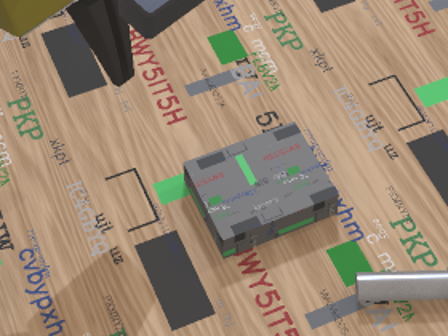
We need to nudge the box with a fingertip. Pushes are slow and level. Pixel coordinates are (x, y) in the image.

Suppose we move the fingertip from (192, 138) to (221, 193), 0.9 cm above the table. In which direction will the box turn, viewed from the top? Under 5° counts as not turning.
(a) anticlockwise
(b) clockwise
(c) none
a
